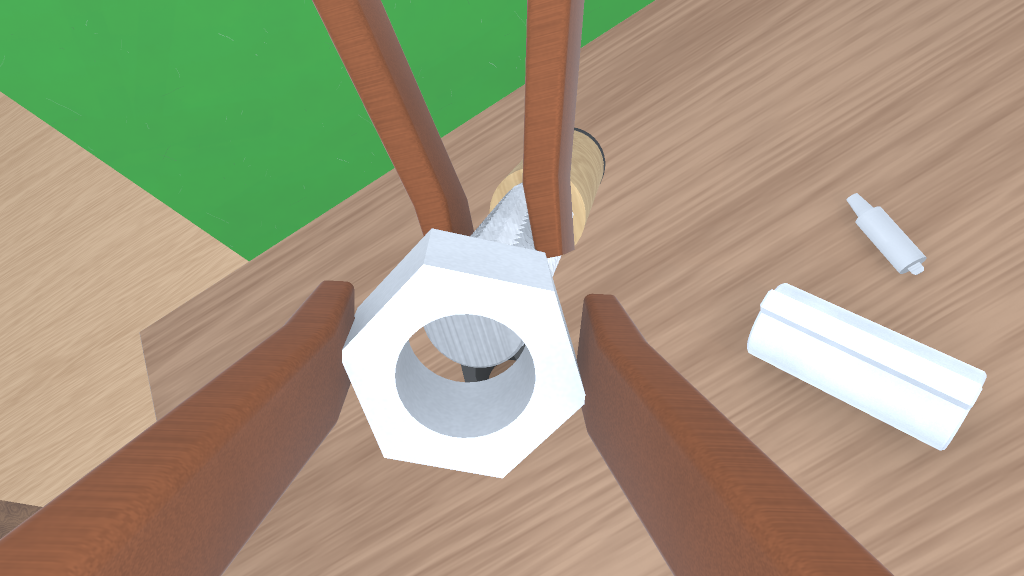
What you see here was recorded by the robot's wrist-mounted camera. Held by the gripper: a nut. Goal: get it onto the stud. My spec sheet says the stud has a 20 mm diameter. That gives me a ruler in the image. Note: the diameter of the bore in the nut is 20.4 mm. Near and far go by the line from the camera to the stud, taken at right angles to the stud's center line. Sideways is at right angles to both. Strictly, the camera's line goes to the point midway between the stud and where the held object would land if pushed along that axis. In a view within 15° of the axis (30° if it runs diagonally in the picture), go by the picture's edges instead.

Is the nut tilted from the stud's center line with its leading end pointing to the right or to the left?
Left
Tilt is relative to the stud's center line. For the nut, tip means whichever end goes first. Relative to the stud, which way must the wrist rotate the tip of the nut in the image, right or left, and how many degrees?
Right, 12 degrees
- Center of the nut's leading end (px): (468, 328)
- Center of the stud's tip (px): (473, 319)
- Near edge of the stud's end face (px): (498, 278)
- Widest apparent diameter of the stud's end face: 104 px
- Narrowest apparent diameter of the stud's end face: 93 px
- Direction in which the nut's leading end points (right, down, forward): [-0.04, -0.37, 0.93]
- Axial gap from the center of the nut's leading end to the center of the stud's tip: 4 mm
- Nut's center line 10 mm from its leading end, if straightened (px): (452, 354)
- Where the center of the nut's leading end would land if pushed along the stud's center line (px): (473, 319)
